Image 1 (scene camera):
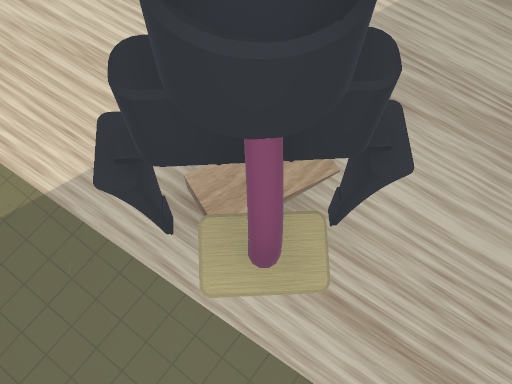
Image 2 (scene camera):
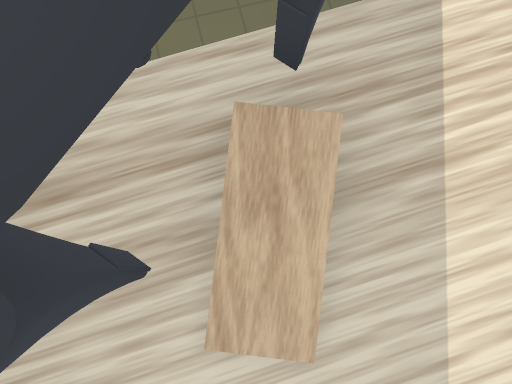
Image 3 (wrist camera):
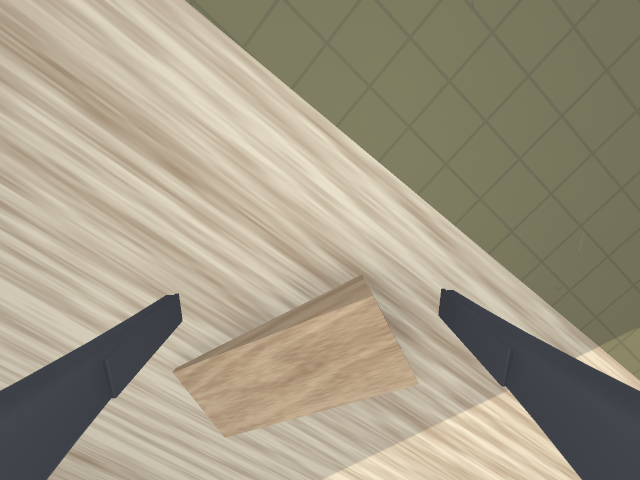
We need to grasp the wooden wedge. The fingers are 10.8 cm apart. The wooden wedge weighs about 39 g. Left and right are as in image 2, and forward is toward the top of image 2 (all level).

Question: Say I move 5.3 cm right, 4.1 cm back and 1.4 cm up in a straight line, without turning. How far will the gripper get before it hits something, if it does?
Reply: All the way
